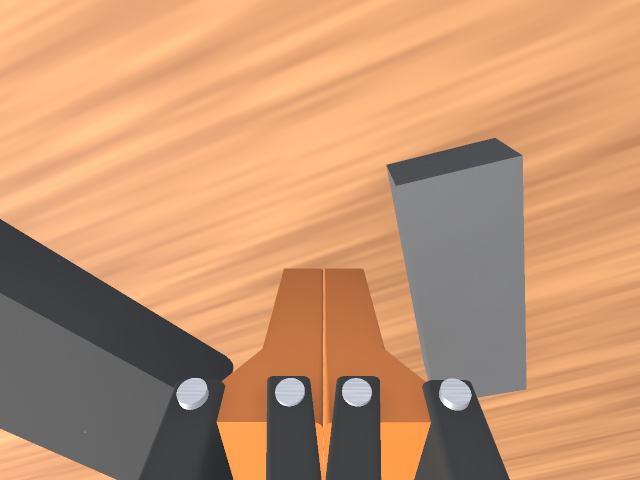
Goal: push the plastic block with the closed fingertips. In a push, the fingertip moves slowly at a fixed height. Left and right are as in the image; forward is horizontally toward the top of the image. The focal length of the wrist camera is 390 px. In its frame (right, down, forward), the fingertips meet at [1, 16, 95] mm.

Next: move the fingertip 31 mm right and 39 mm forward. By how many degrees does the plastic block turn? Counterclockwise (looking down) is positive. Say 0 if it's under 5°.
-37

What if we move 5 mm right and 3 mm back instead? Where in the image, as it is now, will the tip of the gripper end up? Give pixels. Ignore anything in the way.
[343, 312]

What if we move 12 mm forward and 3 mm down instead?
[323, 255]

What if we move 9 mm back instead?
[323, 330]
